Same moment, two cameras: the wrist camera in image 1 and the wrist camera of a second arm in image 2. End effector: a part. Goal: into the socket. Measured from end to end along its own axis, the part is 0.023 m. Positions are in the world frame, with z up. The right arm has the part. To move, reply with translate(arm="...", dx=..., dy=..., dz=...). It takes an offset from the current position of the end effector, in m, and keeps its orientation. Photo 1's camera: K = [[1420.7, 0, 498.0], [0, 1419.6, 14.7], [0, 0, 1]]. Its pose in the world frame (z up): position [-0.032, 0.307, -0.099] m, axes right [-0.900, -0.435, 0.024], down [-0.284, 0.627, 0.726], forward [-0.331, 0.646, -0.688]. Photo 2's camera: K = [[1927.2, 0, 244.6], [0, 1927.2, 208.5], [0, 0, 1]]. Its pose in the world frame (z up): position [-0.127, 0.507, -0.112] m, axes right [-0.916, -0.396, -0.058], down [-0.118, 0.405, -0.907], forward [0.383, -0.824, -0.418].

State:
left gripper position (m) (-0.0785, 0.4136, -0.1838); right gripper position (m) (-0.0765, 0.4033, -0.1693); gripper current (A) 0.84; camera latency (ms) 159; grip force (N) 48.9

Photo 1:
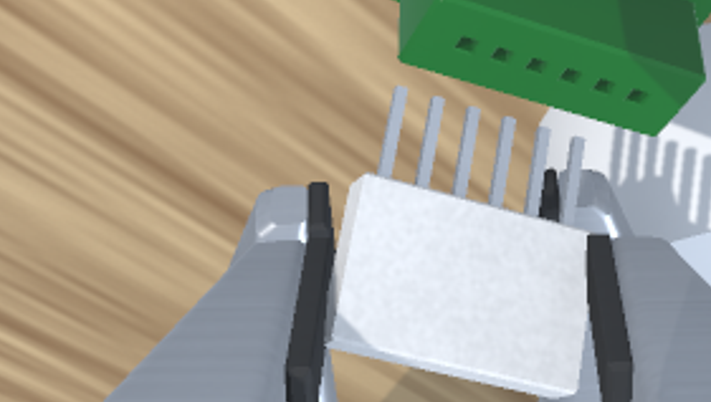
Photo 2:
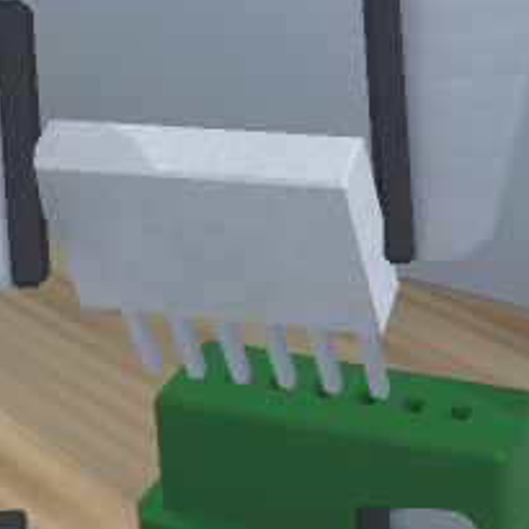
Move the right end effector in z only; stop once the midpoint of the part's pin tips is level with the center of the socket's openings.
translate(arm="right", dx=0.0000, dy=0.0000, dz=-0.0029)
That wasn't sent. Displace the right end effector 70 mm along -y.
translate(arm="right", dx=0.0000, dy=-0.0700, dz=0.0000)
